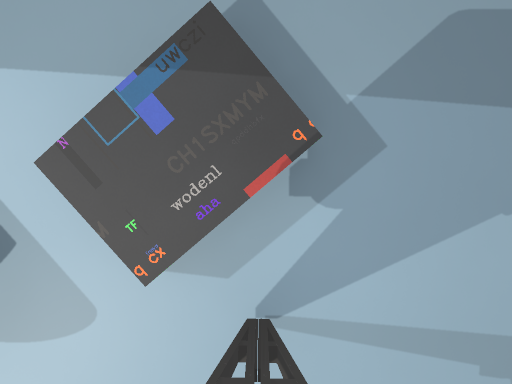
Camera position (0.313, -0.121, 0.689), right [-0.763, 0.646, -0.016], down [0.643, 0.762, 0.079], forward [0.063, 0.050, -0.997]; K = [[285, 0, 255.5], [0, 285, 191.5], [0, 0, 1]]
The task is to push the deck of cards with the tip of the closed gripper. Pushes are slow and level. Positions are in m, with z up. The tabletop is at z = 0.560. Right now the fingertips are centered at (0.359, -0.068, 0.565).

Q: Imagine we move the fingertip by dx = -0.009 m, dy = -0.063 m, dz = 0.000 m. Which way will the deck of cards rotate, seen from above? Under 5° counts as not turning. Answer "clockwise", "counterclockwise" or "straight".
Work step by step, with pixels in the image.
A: The push goes from (258, 324) to (180, 205).
In the image, it goes mostly up.
The center of mass is at (182, 151).
The push's line passes left of the center of mass.
Pushing up, left of the center of mass, turns it clockwise.
Answer: clockwise
